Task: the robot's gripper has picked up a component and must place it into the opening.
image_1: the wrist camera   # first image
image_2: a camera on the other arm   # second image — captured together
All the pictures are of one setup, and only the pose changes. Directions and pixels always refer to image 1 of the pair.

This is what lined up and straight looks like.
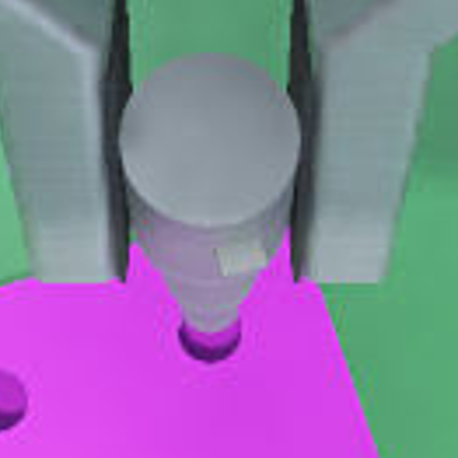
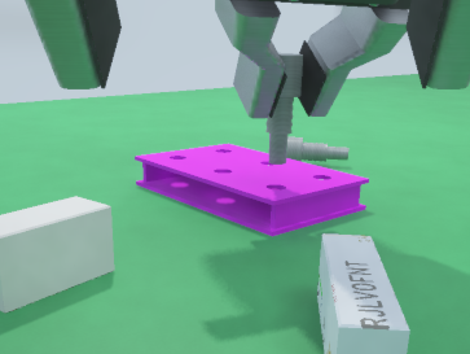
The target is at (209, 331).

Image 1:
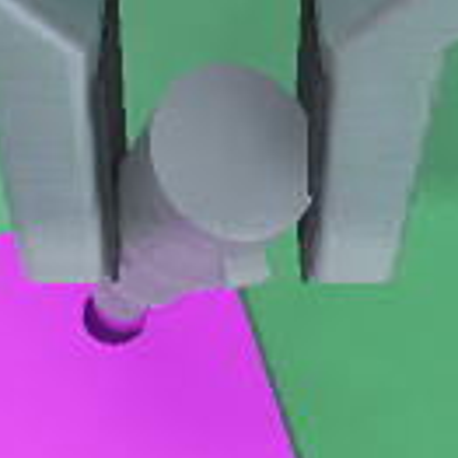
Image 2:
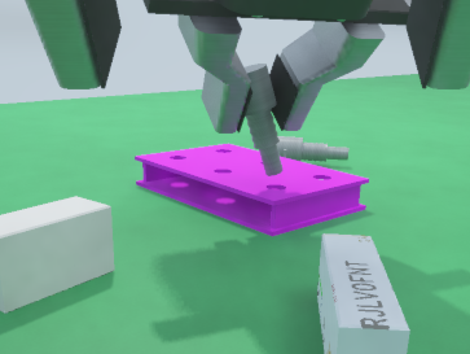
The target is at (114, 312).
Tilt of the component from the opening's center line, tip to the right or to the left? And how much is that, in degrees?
17.0 degrees left
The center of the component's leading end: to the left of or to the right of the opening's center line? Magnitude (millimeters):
1.5 mm right
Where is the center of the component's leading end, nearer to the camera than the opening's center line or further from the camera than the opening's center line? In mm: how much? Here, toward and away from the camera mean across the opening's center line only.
0.2 mm further

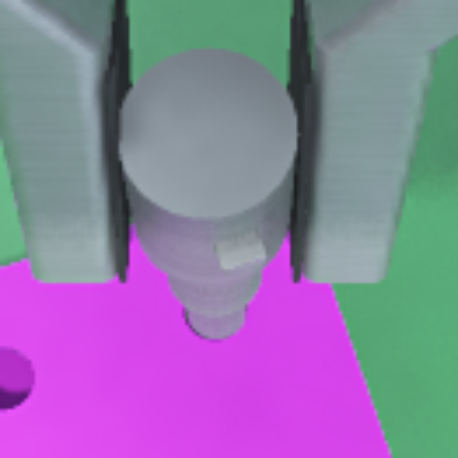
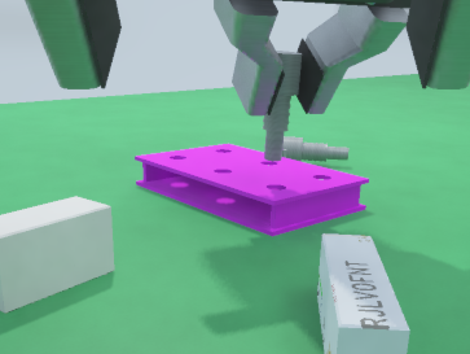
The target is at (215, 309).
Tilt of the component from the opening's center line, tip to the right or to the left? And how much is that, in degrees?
1.5 degrees right
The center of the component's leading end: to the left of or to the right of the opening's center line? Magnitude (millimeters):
0.2 mm right
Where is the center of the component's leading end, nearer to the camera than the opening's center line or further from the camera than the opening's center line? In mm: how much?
4.4 mm nearer

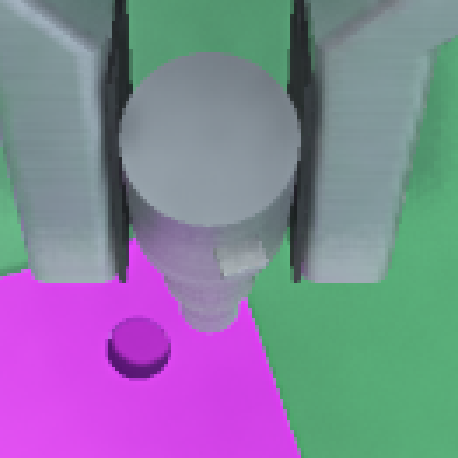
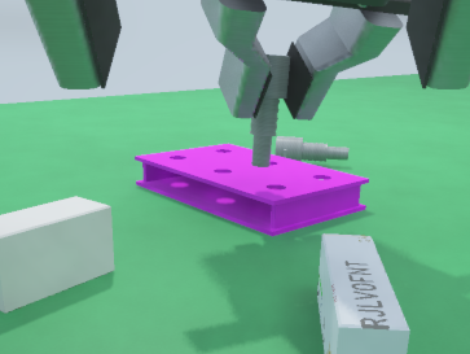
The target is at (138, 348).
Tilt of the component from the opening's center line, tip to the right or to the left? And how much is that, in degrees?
3.0 degrees right
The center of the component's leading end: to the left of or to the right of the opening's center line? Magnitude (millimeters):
9.5 mm right
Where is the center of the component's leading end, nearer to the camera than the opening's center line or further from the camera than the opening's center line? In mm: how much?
3.2 mm further

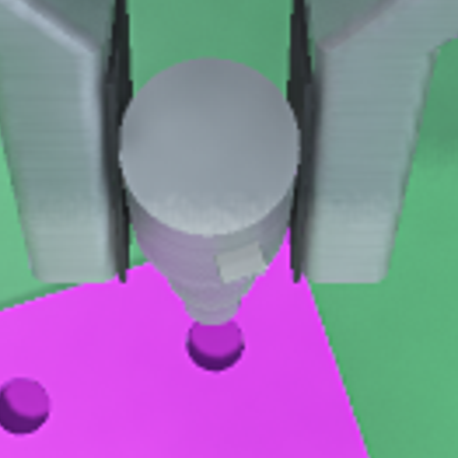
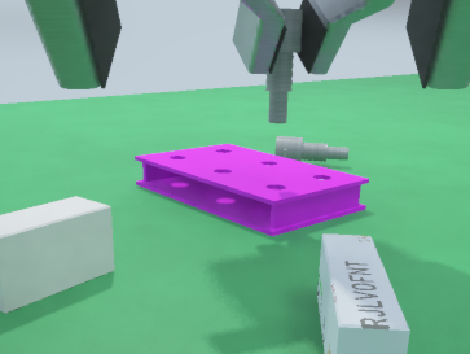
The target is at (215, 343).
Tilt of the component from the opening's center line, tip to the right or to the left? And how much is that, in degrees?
0.4 degrees right
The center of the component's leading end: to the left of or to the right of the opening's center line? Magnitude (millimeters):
0.6 mm left
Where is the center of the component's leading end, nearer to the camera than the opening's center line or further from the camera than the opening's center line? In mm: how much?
2.7 mm nearer

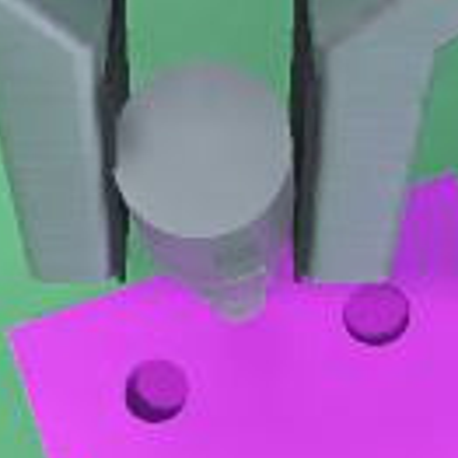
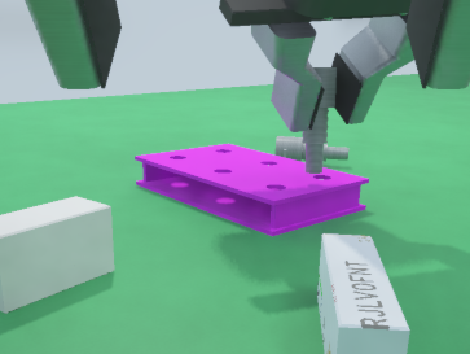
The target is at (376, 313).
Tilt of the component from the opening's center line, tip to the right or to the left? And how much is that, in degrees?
0.7 degrees right
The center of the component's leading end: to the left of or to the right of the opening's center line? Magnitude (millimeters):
18.9 mm left
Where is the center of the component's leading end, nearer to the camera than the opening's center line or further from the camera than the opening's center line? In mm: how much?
1.3 mm further
